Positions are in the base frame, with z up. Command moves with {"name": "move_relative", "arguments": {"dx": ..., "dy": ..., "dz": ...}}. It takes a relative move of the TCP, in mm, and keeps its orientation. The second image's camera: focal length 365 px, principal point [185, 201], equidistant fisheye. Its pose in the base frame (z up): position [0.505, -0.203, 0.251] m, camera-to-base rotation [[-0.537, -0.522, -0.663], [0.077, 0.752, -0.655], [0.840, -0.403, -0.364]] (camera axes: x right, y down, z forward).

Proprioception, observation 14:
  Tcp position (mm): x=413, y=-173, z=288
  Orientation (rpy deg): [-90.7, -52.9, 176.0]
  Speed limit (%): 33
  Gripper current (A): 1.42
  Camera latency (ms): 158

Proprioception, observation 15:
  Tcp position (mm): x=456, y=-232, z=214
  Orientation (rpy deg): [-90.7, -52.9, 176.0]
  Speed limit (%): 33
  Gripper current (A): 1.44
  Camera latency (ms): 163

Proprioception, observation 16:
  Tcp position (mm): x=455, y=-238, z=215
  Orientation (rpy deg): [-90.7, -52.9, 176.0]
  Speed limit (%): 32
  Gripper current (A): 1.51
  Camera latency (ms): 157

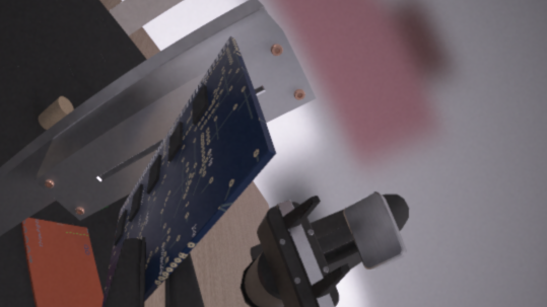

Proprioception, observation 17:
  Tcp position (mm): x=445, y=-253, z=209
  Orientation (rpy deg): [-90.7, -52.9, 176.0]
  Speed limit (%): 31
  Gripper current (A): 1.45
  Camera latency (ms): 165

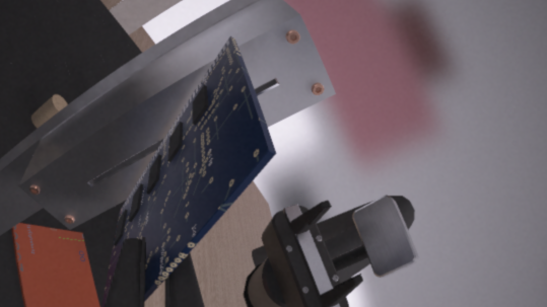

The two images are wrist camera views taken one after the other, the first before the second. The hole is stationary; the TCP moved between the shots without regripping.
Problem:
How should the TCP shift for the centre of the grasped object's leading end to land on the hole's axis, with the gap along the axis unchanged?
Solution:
{"name": "move_relative", "arguments": {"dx": -4, "dy": 0, "dz": 0}}

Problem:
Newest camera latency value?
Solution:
165 ms
